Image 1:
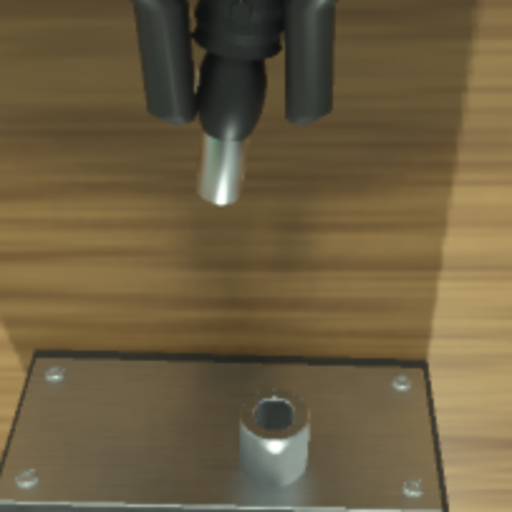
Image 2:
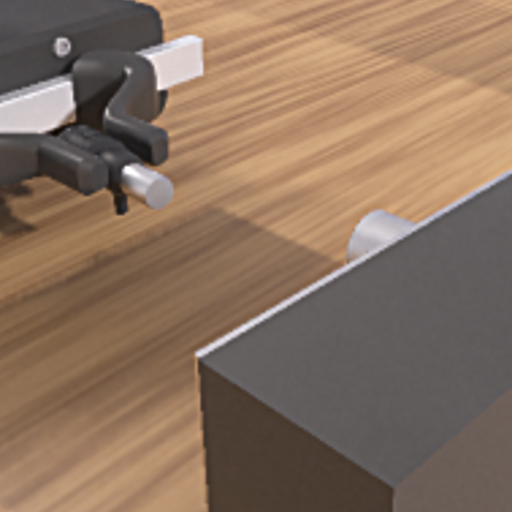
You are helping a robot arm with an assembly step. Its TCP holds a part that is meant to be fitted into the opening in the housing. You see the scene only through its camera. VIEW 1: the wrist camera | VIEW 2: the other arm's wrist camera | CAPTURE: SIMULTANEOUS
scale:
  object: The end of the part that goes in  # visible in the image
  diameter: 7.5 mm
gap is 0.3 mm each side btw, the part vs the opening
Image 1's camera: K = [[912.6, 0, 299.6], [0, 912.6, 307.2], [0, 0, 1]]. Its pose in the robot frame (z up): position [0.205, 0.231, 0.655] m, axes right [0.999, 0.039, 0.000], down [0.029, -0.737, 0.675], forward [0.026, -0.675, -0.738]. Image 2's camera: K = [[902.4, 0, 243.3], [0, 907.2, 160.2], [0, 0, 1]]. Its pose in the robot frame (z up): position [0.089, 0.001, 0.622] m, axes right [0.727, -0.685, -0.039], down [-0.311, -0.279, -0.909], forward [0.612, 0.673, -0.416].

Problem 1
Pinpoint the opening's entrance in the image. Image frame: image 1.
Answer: (274, 413)
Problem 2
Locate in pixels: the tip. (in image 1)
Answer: (218, 191)
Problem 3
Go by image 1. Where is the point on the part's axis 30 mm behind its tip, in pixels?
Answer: (241, 10)
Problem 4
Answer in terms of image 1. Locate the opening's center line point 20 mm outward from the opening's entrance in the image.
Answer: (276, 341)
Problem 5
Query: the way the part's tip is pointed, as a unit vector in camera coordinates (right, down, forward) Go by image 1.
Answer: [-0.16, 0.77, 0.62]
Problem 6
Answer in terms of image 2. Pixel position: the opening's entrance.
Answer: (368, 244)
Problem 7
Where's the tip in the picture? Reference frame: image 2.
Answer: (159, 193)
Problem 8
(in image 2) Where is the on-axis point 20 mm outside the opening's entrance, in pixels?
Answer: (291, 210)
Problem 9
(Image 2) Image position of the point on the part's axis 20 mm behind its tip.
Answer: (116, 169)
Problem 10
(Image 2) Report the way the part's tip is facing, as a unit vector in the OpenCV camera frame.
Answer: [0.59, 0.26, -0.77]
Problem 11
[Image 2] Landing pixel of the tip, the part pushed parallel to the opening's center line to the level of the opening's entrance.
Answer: (333, 278)
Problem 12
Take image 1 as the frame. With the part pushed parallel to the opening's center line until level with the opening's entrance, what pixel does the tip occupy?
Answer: (224, 401)
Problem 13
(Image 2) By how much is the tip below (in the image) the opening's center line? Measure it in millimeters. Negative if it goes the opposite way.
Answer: 8
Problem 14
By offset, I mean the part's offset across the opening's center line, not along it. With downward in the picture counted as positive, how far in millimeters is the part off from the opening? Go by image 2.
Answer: +8 mm
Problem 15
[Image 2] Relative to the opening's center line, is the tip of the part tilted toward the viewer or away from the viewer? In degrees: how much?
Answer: Toward, 8°
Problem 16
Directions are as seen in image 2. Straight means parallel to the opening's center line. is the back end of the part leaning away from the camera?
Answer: yes
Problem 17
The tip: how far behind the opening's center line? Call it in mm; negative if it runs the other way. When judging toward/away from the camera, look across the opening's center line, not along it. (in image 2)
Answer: -6
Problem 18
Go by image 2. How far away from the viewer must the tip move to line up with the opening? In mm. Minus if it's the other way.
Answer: 6
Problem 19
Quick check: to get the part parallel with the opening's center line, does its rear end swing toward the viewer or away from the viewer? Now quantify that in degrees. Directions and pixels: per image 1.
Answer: Toward, 3°
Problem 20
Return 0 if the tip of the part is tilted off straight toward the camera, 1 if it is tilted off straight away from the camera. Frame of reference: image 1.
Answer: 0
